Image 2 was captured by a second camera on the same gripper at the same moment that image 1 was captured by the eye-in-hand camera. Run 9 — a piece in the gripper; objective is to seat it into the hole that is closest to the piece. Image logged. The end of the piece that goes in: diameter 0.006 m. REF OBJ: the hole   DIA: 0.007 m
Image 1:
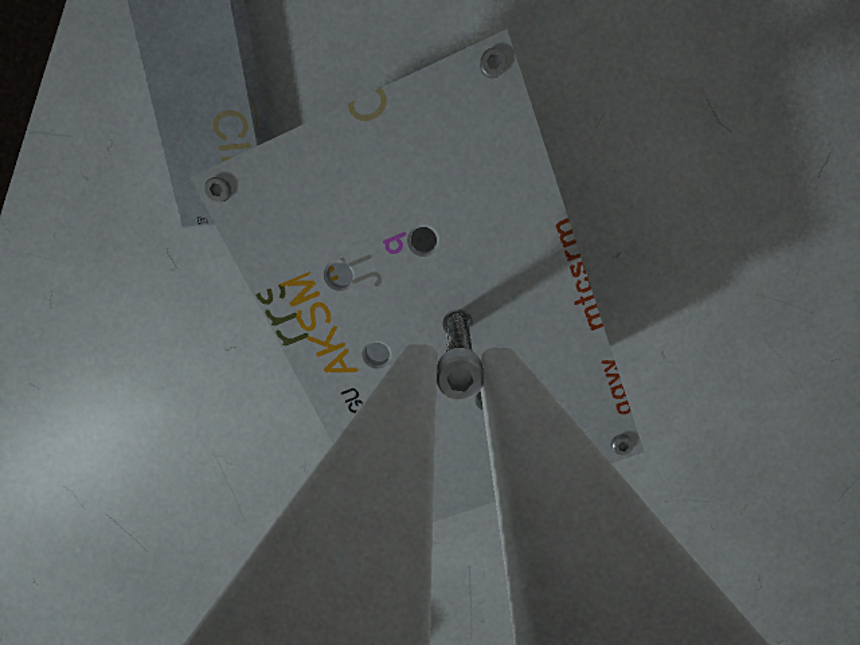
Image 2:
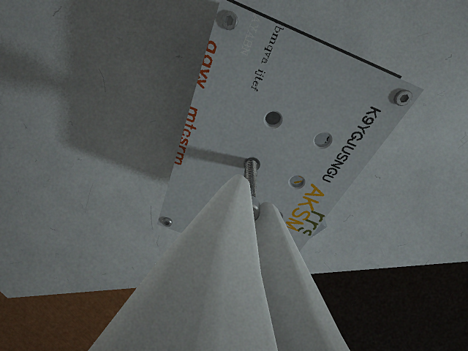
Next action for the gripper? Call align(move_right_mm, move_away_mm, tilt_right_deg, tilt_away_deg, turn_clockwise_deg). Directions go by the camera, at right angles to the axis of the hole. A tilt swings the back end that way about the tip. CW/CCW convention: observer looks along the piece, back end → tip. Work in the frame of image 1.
align(0.0, 0.2, 1, 0, 0)
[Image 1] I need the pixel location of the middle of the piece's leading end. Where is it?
[457, 323]
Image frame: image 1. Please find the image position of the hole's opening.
[457, 323]
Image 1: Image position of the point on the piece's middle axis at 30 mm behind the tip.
[459, 366]
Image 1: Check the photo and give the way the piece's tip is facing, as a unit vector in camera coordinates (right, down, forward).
[0.04, -0.28, 0.96]
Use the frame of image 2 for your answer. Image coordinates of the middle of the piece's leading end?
[251, 164]
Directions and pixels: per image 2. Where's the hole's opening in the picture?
[251, 164]
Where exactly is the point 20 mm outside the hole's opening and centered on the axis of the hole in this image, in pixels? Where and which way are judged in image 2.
[248, 186]
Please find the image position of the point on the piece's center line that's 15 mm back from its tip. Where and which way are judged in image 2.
[249, 181]
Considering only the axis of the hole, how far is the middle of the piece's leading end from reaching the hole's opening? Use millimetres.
0.2 mm
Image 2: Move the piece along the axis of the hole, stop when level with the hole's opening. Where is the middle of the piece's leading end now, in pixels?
[251, 164]
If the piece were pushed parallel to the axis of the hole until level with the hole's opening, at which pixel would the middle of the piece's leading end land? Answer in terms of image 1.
[457, 322]
